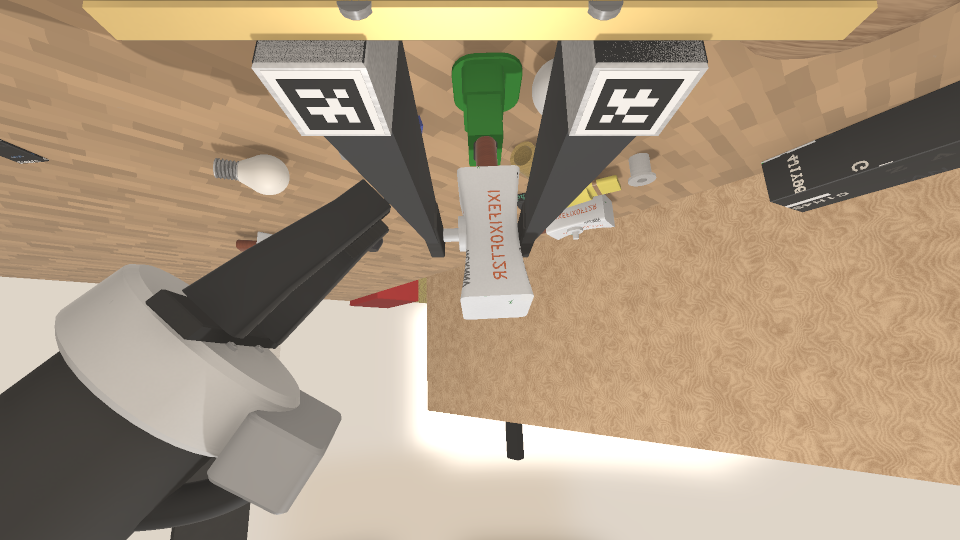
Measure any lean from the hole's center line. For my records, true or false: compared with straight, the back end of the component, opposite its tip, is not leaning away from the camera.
True

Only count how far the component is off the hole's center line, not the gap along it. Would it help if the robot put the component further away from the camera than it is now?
Yes

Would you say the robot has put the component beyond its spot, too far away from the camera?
No

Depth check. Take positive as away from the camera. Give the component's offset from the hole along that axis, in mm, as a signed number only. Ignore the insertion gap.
-7.3
